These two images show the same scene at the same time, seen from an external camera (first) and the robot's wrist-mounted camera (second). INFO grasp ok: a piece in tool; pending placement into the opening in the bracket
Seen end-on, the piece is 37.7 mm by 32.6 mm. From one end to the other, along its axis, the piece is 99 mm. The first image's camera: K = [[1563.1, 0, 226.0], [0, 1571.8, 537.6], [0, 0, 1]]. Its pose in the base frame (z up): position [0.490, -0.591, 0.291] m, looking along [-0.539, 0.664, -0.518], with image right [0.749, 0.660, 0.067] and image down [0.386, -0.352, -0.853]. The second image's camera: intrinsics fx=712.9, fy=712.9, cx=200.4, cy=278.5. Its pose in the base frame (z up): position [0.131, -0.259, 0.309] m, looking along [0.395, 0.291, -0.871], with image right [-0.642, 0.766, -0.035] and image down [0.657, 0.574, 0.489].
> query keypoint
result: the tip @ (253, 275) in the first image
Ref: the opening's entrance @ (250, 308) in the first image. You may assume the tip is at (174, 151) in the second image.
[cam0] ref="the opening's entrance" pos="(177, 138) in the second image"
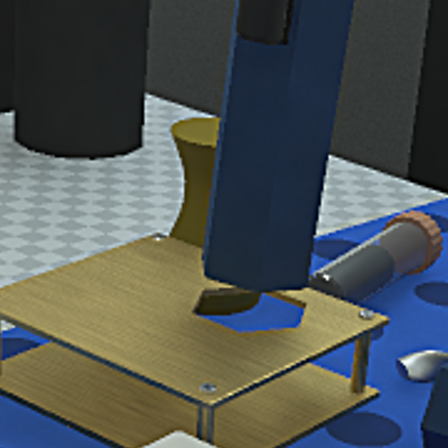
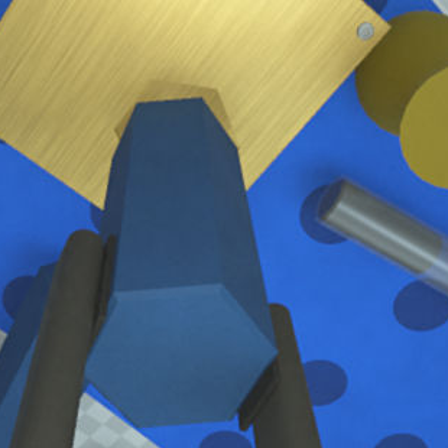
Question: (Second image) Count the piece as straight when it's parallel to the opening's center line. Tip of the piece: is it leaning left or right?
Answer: Left.
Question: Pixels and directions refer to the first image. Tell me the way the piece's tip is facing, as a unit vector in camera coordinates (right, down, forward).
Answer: [-0.13, 0.88, 0.45]
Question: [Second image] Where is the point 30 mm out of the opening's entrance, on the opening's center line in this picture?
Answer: (170, 173)
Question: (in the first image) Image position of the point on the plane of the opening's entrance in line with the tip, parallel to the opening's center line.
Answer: (250, 308)
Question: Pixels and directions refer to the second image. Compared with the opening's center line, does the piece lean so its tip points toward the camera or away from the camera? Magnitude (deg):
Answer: toward, 2.9°
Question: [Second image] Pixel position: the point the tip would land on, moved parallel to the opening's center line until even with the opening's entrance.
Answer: (176, 139)
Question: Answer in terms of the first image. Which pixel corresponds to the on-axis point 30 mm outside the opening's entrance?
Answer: (257, 218)
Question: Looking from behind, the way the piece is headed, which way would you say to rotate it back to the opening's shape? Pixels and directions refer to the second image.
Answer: Clockwise.
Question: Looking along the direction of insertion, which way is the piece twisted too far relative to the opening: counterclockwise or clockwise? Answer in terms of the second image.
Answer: counterclockwise
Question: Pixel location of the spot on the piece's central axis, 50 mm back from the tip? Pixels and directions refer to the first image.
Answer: (276, 117)
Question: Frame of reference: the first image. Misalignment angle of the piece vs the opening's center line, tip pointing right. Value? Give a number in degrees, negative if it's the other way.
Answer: -3.7
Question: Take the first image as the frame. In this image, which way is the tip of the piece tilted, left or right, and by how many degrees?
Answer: Left, 3.7 degrees
